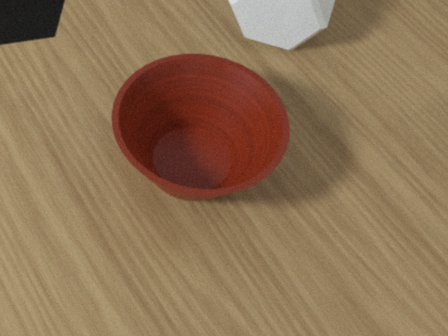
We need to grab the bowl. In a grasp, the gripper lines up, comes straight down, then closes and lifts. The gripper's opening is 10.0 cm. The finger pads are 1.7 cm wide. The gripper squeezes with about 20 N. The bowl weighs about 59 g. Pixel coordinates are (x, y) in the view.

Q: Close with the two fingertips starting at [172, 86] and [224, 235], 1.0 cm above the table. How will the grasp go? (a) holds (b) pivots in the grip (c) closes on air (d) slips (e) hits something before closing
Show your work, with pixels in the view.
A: Way in: clear.
The fingers overlap it by 3.1 cm from their tips.
Width at the pads: 9.0 cm
Once gripped, the pads press on it head-on.
Weight: about 59 g
Center of mass: [194, 143], 0.1 cm horizontally from the middle of where it's gripped
The pads can hold that.
Answer: a
